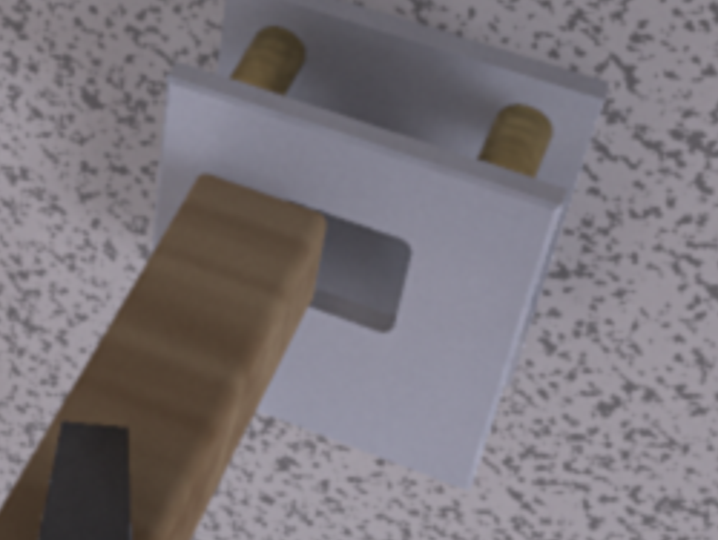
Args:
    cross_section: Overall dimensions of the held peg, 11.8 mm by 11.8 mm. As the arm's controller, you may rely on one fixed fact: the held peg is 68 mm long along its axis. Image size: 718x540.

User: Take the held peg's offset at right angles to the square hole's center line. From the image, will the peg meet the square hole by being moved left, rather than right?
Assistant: No
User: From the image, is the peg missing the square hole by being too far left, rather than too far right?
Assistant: Yes
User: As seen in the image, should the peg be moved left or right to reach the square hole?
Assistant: Right
